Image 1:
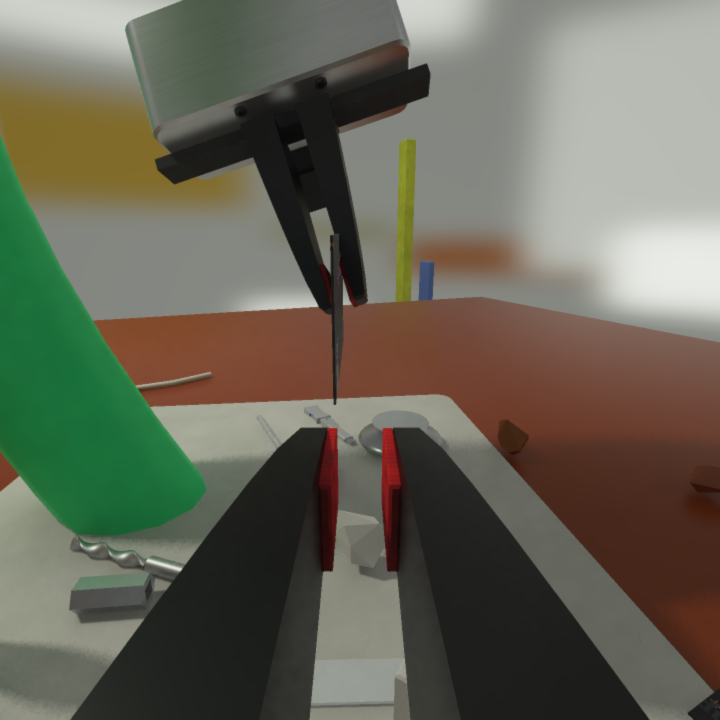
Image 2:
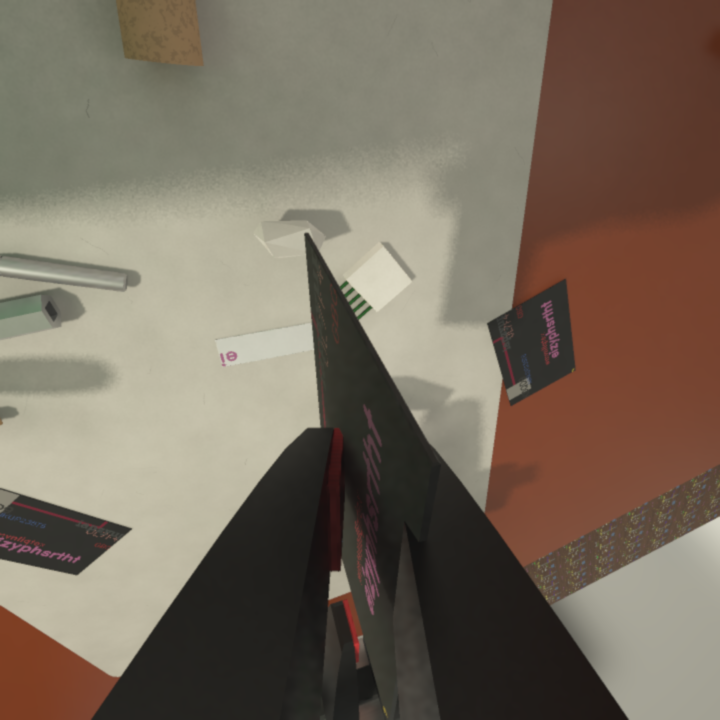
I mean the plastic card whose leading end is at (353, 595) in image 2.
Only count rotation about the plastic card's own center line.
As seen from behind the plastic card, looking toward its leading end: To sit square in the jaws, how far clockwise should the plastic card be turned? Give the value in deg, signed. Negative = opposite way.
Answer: 17.2

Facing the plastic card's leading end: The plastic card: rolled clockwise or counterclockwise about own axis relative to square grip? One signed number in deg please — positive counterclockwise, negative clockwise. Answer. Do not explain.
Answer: -17.2

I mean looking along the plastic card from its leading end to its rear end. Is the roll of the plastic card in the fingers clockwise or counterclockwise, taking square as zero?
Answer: clockwise

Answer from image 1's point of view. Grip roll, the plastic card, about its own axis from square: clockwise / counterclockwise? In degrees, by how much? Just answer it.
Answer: 17.2° clockwise
